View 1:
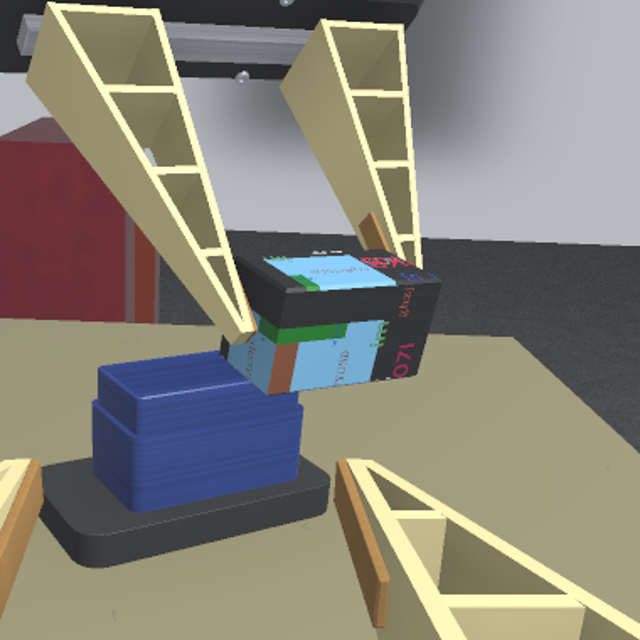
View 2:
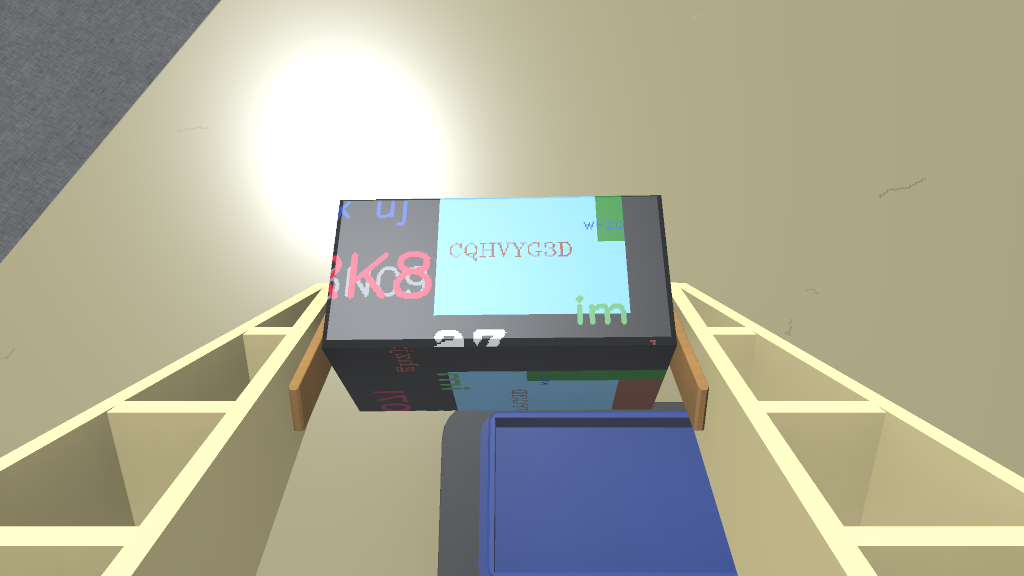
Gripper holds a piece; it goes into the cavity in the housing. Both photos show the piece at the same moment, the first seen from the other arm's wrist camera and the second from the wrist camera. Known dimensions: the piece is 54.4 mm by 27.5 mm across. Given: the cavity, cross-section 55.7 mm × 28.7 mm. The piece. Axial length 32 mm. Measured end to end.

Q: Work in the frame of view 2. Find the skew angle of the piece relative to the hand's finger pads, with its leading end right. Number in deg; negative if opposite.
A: 2
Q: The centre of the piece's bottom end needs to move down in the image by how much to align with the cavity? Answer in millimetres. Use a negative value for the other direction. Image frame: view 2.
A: 27
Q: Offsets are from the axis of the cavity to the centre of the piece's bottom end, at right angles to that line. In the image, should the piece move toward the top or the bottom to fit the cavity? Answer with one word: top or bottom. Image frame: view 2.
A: bottom
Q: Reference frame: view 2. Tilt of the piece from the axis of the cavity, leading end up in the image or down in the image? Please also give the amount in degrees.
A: 7° down
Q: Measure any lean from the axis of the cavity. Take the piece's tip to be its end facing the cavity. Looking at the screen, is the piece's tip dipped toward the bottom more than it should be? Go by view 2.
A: Yes
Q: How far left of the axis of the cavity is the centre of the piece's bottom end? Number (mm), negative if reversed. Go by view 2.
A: 26
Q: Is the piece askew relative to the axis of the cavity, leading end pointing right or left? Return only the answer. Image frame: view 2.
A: right
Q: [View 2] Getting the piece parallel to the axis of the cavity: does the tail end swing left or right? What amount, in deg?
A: 2° right
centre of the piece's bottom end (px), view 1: (318, 367)
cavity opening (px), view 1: (199, 369)
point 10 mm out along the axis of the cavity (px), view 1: (201, 339)
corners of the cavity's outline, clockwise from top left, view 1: (100, 366), (250, 346), (298, 372), (139, 396)
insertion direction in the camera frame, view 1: [-0.04, 0.90, 0.43]
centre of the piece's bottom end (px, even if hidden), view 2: (505, 344)
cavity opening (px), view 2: (640, 492)
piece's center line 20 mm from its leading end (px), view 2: (501, 298)
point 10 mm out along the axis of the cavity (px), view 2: (649, 486)
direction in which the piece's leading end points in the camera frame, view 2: [0.03, 0.47, 0.88]
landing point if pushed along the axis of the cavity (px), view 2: (505, 353)
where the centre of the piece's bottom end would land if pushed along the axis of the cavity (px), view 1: (316, 386)
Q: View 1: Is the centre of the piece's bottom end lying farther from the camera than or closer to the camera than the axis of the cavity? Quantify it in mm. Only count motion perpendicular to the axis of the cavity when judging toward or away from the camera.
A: 9 mm closer
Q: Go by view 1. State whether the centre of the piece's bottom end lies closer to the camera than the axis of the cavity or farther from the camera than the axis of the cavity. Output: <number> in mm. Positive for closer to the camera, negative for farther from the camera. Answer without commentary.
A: 9
